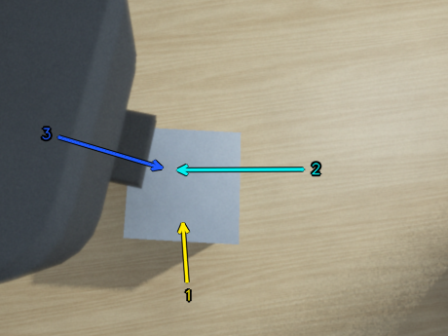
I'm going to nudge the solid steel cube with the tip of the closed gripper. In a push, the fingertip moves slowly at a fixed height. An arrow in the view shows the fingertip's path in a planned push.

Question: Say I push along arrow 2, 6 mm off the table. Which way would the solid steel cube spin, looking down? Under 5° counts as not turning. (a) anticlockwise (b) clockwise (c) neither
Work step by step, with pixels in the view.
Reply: The push goes from (302, 169) to (178, 170).
In the view, it goes mostly left.
The center of mass is at (181, 190).
The push's line passes above the center of mass.
Pushing left, above the center of mass, turns it counterclockwise.
Answer: a
